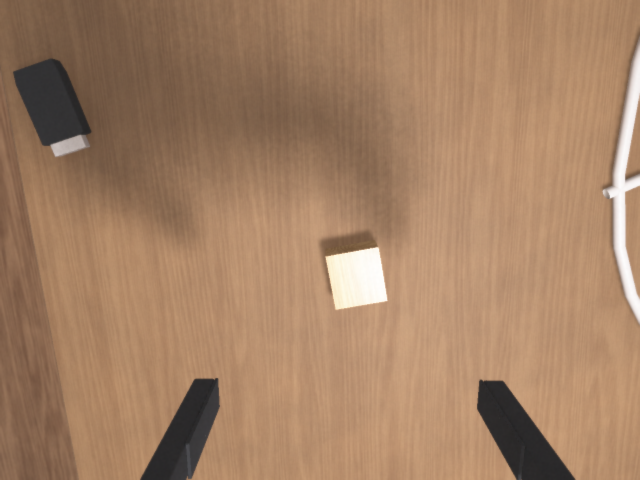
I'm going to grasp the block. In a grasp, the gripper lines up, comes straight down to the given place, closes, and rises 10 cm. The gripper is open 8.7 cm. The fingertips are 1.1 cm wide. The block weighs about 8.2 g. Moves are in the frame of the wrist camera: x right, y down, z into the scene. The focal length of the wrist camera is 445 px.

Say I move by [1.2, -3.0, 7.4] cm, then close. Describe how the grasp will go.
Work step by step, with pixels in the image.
Open fingertips: [276, 282] and [449, 283]
Their height above the table: 2.5 cm
Way in: clear.
Between the pads: nothing. They close 0.9 cm short of it.
Answer: The fingers miss it, and close on air.

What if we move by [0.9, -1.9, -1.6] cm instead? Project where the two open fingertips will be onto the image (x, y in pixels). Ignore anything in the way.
[235, 349] and [526, 350]

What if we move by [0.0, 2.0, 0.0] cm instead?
[217, 453] and [476, 455]

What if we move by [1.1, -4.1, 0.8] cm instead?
[253, 269] and [499, 270]

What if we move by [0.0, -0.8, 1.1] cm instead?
[226, 359] and [466, 360]

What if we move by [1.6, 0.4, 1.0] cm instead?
[270, 392] and [512, 394]

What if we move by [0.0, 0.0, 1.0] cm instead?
[225, 382] and [467, 384]

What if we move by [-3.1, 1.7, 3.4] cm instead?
[162, 405] and [372, 407]
